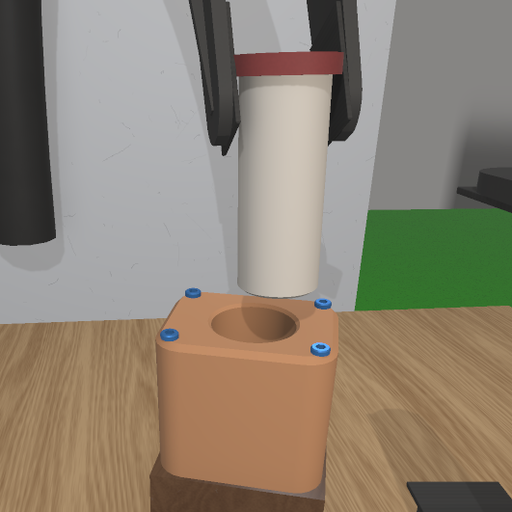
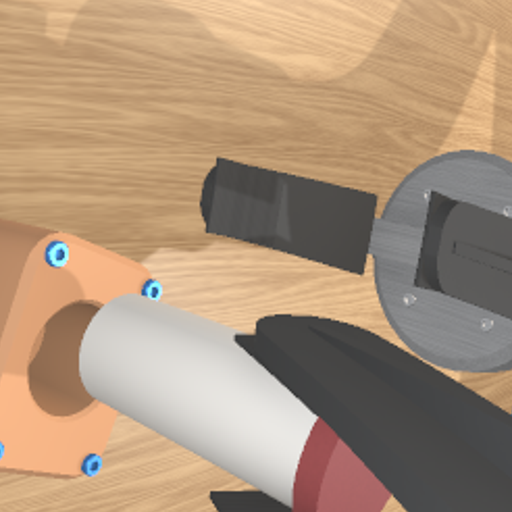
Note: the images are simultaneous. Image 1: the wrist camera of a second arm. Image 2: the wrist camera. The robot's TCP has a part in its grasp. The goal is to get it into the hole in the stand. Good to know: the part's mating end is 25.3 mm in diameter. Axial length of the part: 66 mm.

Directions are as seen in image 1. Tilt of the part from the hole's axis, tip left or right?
right
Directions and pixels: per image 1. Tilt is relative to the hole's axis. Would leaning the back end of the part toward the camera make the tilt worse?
No
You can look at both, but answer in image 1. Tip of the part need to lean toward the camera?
No
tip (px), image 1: (277, 286)
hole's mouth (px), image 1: (253, 321)
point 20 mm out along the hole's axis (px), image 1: (256, 263)
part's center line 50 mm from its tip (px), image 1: (283, 117)
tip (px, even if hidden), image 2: (120, 348)
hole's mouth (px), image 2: (77, 362)
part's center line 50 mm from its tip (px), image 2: (299, 430)
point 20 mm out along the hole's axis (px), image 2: (137, 387)
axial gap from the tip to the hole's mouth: 12.5 mm
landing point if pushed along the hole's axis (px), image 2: (83, 333)
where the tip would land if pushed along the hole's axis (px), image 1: (274, 322)
